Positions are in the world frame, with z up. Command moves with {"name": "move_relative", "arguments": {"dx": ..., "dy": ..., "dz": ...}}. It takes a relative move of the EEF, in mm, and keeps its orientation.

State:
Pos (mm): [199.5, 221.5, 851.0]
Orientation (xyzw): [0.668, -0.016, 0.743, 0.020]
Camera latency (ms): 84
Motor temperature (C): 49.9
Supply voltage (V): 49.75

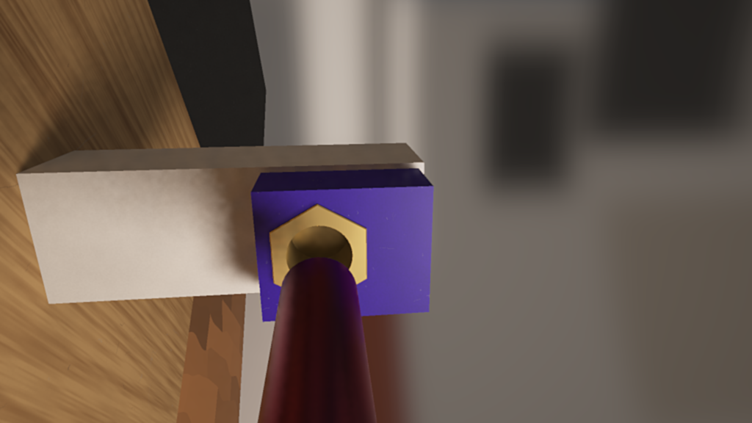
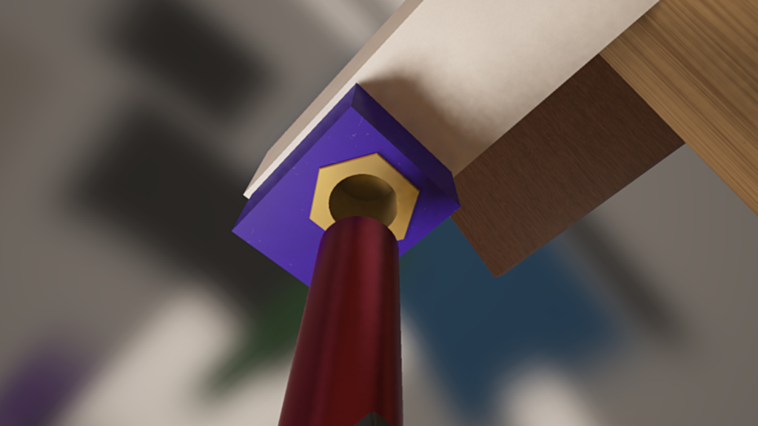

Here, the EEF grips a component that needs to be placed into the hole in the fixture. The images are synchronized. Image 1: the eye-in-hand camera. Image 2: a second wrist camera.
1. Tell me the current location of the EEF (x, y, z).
[199.5, 221.5, 851.0]

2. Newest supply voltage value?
49.75 V
